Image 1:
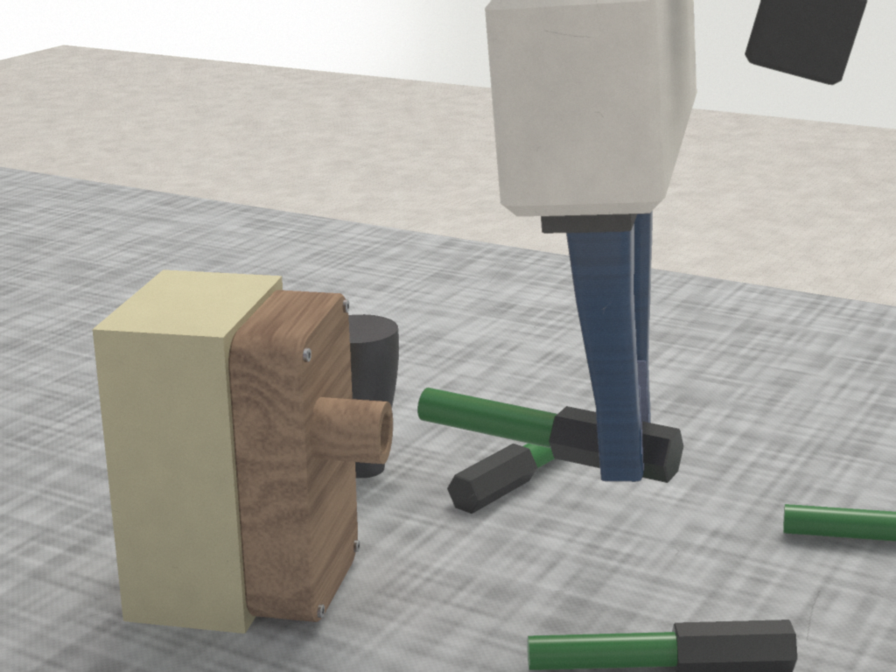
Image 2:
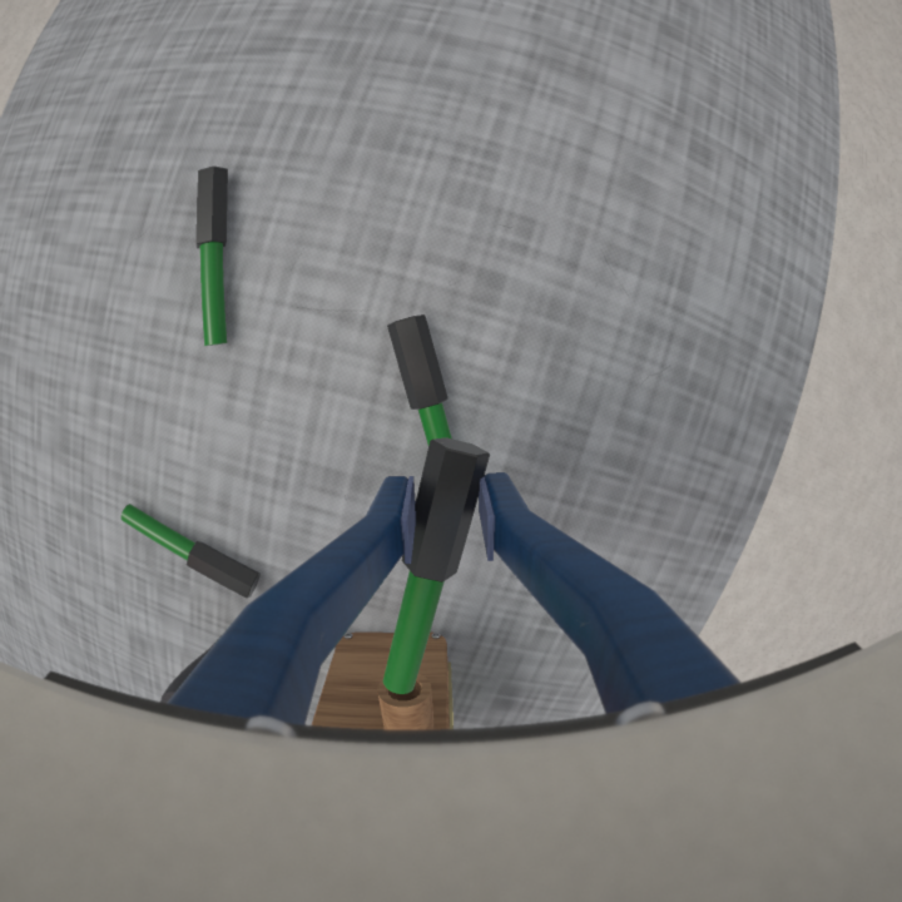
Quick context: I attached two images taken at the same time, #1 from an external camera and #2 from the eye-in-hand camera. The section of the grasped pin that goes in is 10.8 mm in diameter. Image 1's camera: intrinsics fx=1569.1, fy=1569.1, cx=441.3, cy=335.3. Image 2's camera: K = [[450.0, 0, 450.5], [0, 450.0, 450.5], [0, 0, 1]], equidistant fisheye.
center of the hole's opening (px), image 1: [385, 432]
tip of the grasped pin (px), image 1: [425, 404]
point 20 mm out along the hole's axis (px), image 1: [446, 437]
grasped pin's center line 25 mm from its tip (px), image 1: [496, 418]
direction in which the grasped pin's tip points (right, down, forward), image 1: [-0.88, -0.16, 0.44]
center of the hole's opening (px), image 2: [404, 688]
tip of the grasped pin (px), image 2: [398, 682]
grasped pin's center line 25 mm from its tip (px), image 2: [413, 626]
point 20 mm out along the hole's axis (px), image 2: [399, 648]
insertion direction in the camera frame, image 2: [0.03, 0.97, 0.24]
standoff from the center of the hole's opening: 0.0134 m
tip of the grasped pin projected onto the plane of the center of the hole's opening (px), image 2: [402, 709]
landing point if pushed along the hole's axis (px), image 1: [384, 401]

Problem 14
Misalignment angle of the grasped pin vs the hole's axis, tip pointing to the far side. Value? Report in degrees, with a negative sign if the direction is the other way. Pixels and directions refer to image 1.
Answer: 14

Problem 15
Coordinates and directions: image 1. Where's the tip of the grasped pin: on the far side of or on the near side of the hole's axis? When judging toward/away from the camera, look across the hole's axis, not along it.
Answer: near side

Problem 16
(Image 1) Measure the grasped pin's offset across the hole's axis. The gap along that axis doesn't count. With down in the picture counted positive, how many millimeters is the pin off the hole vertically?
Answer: -10.1 mm

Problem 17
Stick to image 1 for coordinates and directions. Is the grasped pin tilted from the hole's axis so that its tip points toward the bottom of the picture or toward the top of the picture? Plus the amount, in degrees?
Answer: up, 7 degrees

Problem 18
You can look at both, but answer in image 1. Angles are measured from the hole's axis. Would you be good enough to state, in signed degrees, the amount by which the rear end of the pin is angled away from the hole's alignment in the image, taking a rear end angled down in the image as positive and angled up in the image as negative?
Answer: +7°

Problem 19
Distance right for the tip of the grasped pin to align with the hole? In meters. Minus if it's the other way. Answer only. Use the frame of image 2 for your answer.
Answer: 0.0017

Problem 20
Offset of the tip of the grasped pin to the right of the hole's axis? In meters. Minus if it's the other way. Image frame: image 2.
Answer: -0.0017
